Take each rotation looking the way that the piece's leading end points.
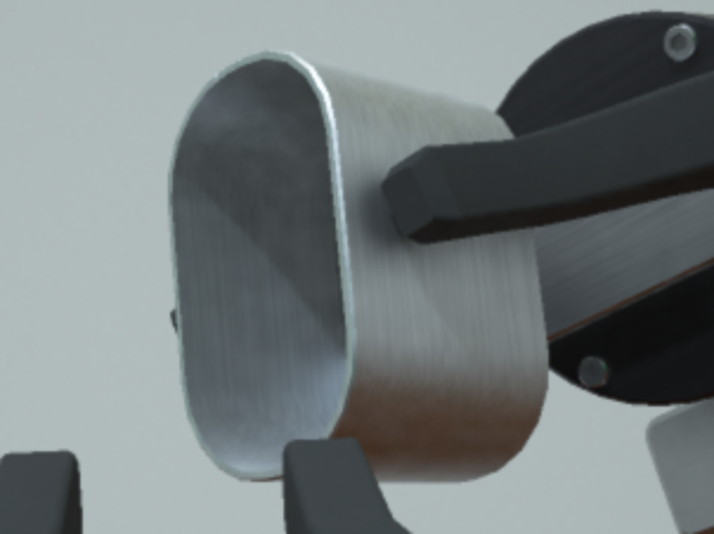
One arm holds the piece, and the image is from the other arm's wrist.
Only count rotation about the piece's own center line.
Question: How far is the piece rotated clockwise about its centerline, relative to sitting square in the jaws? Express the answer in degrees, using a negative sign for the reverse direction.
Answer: -11

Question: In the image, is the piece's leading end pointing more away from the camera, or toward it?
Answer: Toward
